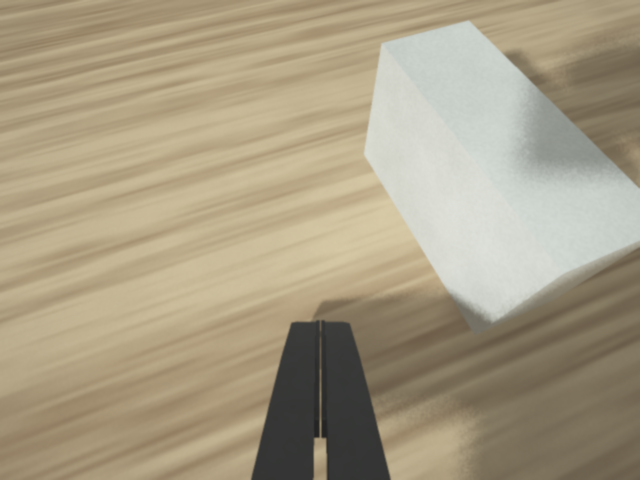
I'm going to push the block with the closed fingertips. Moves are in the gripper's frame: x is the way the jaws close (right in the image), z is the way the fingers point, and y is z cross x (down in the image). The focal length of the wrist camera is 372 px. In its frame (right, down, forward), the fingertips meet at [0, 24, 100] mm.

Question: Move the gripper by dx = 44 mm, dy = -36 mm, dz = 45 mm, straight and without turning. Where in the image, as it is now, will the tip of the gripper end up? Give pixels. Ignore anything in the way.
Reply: [448, 163]

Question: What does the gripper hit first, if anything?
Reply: The block
